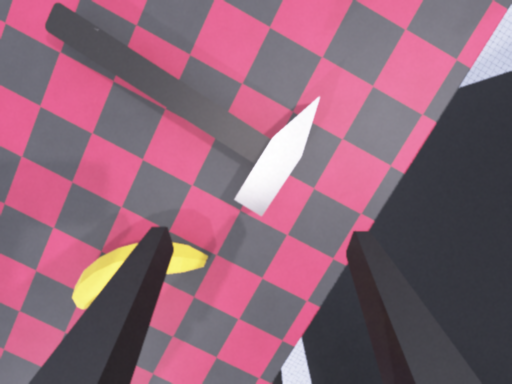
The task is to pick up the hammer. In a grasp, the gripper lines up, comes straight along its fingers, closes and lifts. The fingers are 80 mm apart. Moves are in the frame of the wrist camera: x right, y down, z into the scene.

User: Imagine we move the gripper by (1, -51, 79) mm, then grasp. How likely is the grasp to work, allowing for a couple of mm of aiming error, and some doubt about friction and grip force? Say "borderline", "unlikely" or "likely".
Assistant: borderline

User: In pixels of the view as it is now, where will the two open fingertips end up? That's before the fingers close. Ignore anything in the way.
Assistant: (207, 151) and (312, 153)

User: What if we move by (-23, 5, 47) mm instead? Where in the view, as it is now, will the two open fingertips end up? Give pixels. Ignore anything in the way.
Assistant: (159, 231) and (284, 234)

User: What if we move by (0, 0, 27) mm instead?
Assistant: (187, 228) and (331, 231)
